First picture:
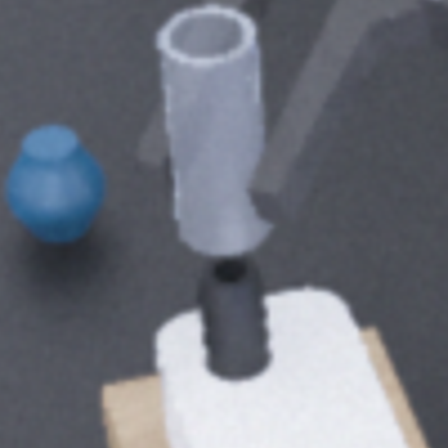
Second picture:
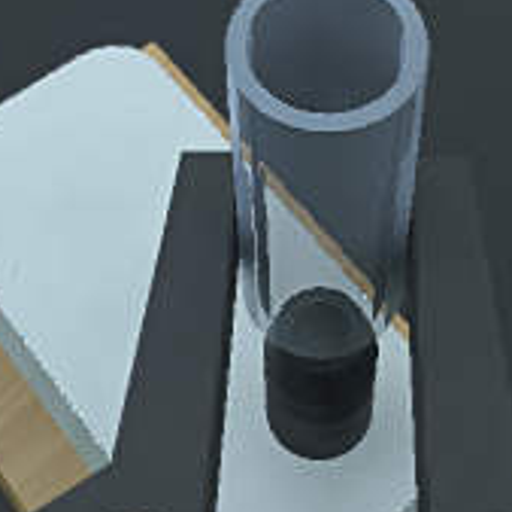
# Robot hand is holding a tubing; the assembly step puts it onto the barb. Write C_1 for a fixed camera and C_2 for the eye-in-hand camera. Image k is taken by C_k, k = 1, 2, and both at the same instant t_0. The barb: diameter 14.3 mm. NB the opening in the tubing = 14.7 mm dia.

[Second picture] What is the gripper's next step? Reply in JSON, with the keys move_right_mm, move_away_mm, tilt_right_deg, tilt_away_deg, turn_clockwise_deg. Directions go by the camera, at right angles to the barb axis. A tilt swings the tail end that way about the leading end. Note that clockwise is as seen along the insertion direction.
{"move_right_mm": 0.0, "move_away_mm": -0.2, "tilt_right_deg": 0, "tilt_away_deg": 0, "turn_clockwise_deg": 0}

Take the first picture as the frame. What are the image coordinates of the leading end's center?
(225, 226)

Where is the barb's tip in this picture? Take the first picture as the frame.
(229, 271)

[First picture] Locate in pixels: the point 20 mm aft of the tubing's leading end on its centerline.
(217, 147)

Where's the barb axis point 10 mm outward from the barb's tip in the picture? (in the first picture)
(226, 232)

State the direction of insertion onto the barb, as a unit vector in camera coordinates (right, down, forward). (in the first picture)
[0.09, 0.79, 0.61]

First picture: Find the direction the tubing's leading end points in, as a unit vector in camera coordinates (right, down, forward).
[0.09, 0.79, 0.61]

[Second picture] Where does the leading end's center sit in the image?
(322, 283)

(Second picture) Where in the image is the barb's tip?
(321, 329)

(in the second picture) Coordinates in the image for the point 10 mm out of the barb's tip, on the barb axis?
(321, 292)

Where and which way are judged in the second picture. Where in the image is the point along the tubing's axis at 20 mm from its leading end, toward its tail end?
(323, 195)

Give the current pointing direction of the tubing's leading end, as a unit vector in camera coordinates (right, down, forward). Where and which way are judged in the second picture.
[-0.02, 0.63, 0.77]

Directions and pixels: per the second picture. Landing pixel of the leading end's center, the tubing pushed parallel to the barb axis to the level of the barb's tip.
(321, 328)

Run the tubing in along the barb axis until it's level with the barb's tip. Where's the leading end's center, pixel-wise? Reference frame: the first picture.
(229, 271)
